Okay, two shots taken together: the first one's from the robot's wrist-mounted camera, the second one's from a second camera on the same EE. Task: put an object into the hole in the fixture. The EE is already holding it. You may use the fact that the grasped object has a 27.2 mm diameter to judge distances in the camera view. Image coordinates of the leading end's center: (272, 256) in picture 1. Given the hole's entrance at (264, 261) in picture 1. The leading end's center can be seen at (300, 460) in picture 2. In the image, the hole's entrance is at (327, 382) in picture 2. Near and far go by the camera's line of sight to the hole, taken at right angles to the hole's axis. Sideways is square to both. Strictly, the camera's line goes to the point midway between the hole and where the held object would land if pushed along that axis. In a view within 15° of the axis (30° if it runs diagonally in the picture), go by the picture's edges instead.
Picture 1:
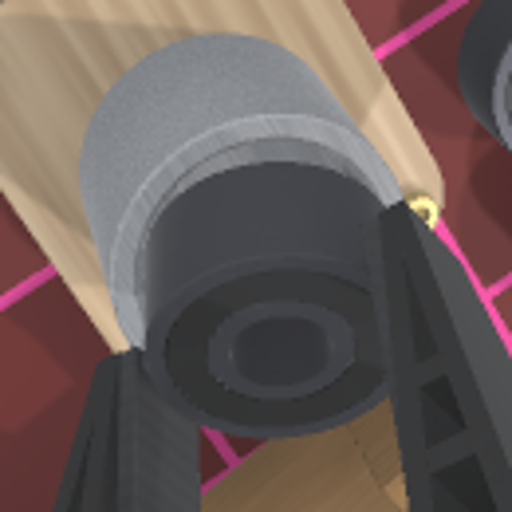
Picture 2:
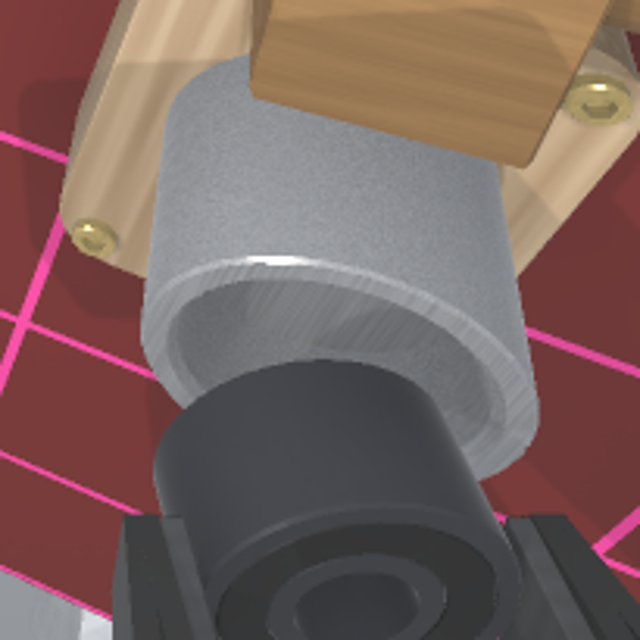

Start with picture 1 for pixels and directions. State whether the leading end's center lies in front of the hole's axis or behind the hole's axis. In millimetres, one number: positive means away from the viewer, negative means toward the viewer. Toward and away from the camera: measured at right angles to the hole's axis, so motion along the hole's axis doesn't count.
-4
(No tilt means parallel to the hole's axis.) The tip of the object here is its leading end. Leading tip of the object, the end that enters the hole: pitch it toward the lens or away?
Away
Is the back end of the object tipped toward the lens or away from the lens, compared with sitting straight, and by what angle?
Away from the lens, 13°
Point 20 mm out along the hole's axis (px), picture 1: (318, 365)
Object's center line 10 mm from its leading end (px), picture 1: (279, 334)
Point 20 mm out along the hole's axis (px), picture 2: (332, 628)
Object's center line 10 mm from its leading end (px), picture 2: (345, 582)
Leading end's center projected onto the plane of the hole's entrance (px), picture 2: (299, 396)
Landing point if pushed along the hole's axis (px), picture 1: (257, 229)
